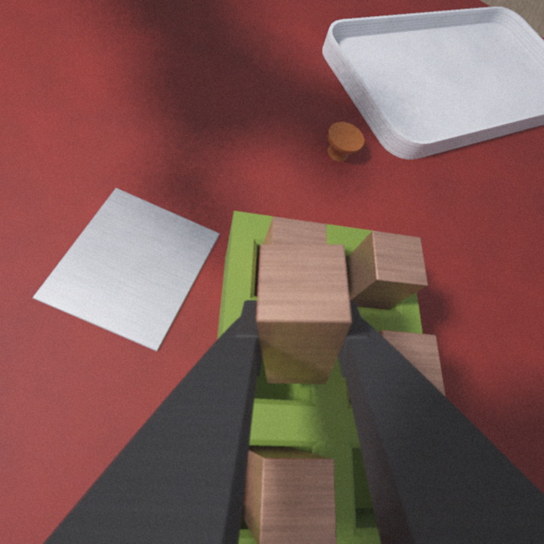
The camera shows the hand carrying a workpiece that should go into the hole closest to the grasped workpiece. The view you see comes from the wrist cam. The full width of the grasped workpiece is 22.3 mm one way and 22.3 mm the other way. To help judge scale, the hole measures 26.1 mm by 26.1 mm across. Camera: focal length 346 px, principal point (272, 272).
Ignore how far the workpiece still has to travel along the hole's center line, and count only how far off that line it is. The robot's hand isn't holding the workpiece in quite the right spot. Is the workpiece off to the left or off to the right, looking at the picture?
It's off to the right.
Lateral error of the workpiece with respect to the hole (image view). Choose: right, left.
Right
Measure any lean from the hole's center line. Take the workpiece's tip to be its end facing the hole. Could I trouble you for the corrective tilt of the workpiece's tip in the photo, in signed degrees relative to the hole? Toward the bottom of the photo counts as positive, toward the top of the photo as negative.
-7°
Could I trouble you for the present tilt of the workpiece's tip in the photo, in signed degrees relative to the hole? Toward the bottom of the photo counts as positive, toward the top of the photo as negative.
+7°
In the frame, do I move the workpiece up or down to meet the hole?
down
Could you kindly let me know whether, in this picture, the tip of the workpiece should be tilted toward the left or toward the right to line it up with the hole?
The tip should be tilted toward the left.
